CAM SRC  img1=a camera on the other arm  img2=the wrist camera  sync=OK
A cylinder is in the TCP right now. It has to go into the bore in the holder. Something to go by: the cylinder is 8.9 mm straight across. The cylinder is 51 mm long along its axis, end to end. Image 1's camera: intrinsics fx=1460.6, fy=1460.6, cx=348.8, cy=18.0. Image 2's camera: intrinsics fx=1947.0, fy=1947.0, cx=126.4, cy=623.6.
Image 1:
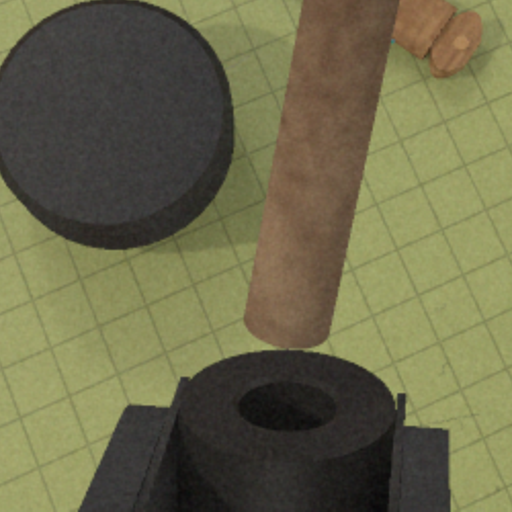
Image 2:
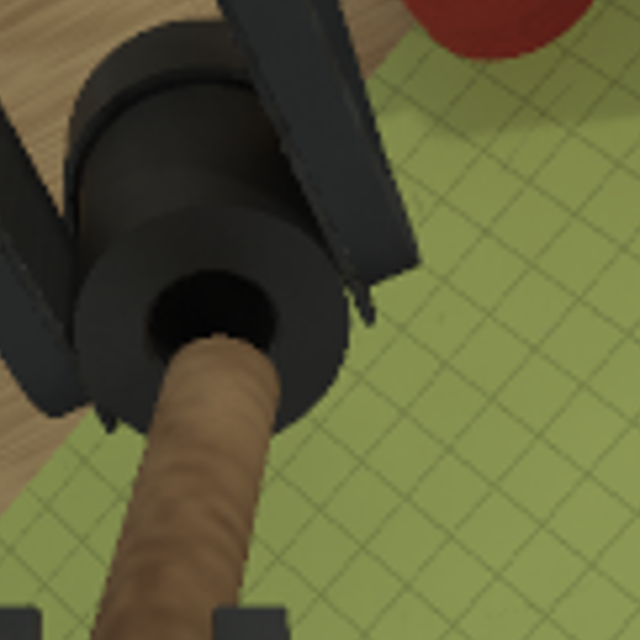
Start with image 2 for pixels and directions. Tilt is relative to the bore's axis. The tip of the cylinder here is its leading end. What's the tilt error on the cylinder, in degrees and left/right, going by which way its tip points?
9° right
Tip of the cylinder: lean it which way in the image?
Left
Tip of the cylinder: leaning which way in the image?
Right
